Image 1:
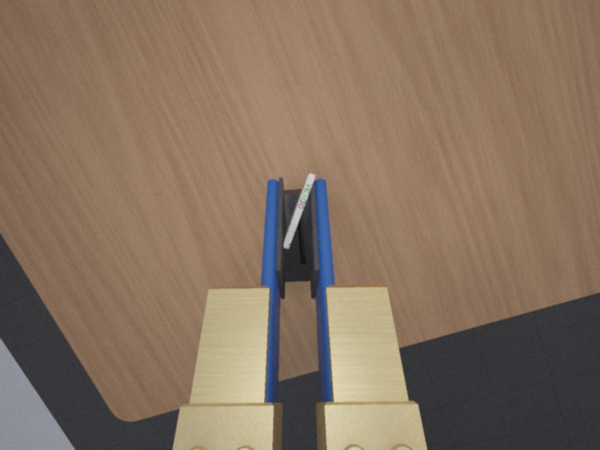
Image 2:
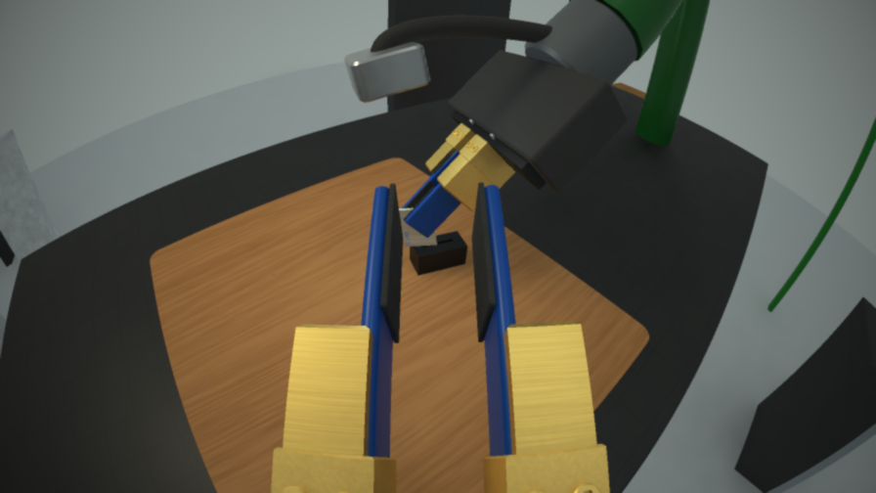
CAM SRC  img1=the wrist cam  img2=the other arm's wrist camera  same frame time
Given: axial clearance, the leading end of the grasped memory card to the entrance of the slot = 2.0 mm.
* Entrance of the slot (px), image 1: [301, 238]
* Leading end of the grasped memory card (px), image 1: [298, 206]
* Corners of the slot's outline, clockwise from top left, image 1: [296, 210], [302, 210], [306, 264], [300, 264]
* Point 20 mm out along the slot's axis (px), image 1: [296, 253]
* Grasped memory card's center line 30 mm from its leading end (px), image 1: [298, 211]
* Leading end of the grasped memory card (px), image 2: [420, 245]
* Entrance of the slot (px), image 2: [438, 243]
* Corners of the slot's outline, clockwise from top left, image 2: [422, 245], [452, 238], [453, 240], [423, 247]
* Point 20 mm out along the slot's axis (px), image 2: [439, 222]
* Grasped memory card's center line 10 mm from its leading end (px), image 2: [419, 234]
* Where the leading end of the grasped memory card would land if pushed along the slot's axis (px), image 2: [420, 247]
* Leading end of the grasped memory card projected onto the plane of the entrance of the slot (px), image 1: [298, 206]
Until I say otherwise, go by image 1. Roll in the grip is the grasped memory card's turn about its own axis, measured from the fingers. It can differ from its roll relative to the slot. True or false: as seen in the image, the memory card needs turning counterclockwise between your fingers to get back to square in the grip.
True
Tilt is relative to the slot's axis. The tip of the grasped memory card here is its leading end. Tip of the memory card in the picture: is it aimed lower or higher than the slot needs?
lower
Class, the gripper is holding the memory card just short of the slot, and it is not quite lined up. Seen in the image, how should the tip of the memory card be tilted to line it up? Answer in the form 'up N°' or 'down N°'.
up 6.7°
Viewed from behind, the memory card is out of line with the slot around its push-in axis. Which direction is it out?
Clockwise
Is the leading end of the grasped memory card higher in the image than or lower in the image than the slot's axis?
Higher
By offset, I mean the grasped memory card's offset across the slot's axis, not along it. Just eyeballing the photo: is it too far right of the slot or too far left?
It's too far left.
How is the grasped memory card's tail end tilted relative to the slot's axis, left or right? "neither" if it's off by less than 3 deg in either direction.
Right
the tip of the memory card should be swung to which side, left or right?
right
